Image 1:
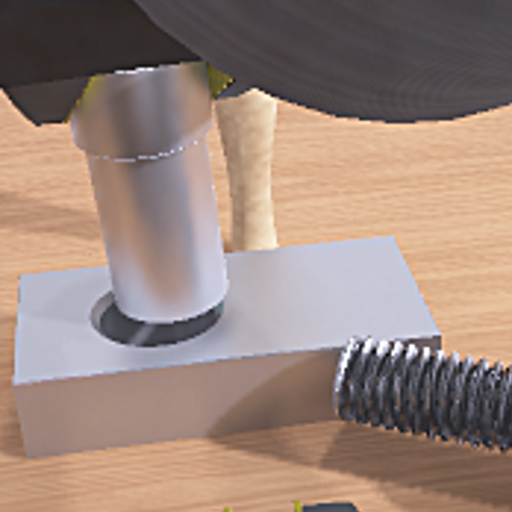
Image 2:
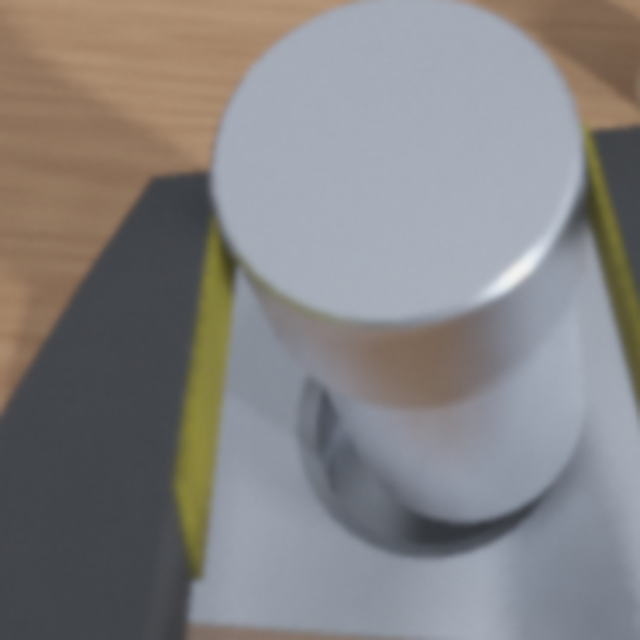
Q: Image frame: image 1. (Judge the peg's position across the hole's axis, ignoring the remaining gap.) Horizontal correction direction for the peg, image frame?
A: left

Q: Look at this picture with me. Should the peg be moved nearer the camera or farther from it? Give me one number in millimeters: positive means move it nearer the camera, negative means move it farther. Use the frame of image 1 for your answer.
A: +0.8 mm

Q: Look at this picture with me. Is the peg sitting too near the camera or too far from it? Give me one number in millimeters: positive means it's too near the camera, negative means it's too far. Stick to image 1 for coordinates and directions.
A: -0.8 mm

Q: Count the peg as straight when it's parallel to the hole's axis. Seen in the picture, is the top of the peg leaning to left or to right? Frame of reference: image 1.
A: left

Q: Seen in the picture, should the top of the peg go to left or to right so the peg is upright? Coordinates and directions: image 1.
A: right
